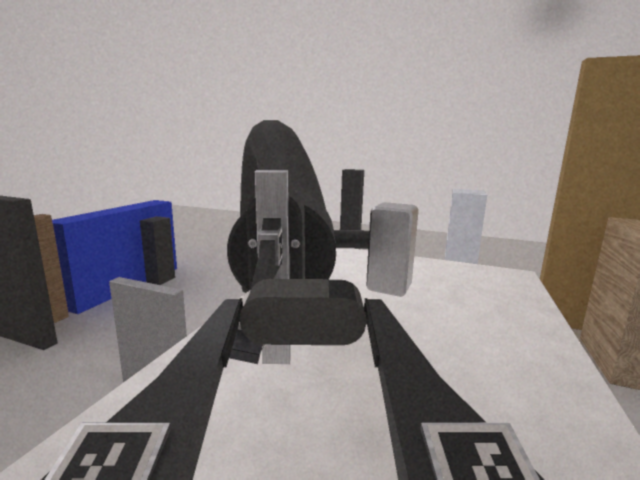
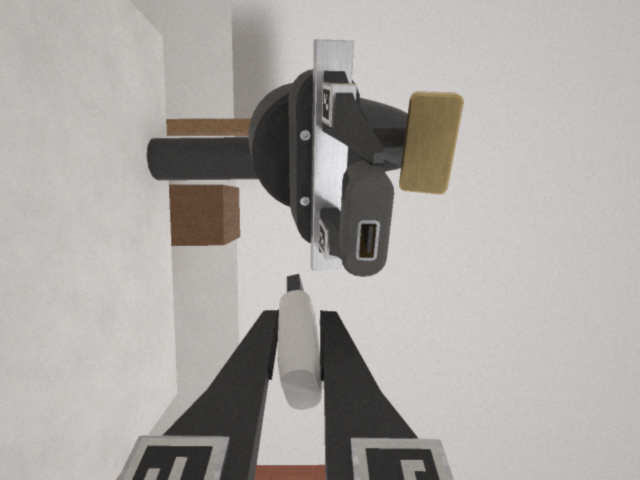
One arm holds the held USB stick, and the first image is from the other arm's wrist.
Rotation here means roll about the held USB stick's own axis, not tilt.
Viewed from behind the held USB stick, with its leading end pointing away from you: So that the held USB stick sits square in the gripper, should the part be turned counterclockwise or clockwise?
Clockwise

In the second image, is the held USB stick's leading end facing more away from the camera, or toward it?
Away

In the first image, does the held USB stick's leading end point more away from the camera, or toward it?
Toward

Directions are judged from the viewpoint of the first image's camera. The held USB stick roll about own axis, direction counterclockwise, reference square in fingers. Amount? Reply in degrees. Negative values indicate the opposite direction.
-13
